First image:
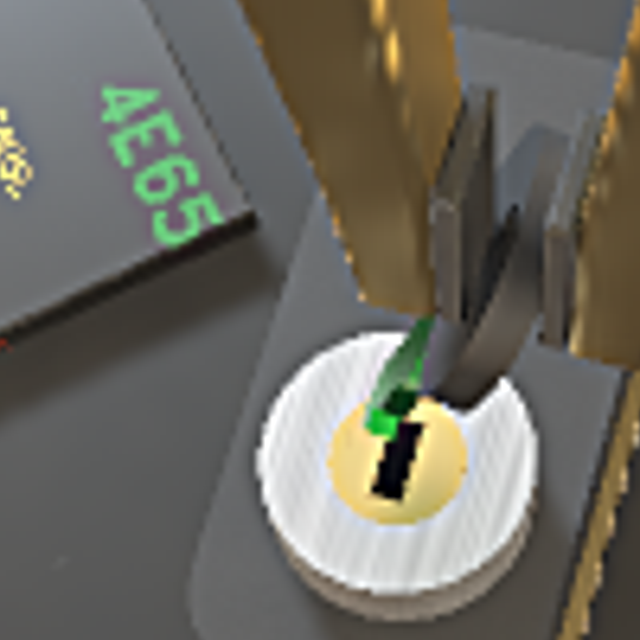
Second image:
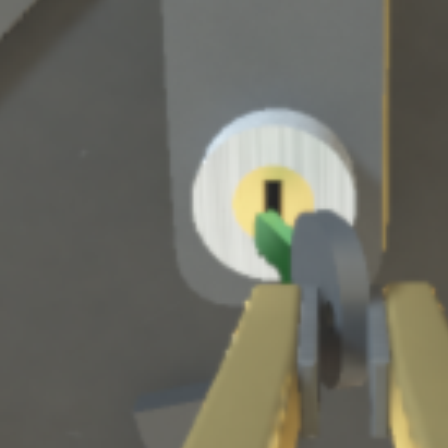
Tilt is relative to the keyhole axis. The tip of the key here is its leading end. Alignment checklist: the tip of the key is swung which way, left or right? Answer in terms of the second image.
left
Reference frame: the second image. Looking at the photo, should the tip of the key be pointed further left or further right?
It should be pointed further right.
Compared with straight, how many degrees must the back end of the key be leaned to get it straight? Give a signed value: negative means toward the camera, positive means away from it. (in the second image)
+9°
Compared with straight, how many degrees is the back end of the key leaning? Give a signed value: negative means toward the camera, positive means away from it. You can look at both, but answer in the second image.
-9°
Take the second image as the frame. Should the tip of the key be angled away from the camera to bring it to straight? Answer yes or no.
no
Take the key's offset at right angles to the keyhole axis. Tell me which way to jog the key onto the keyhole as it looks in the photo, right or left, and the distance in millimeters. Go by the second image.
Right, 1.2 millimeters
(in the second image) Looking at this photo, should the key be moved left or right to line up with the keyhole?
It should be moved right.
